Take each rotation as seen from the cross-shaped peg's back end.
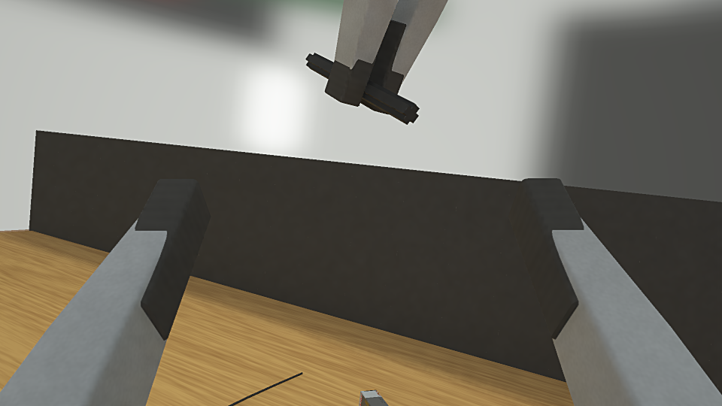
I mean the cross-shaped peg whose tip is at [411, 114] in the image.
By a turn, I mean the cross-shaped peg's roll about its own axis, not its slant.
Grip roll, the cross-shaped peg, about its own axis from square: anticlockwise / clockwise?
Anticlockwise
